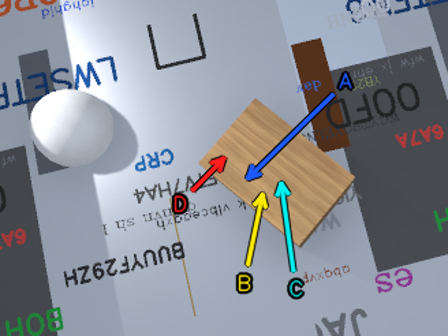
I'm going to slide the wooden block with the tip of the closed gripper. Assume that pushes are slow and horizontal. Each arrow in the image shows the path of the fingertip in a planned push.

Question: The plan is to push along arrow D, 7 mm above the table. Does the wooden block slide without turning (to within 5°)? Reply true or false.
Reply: false
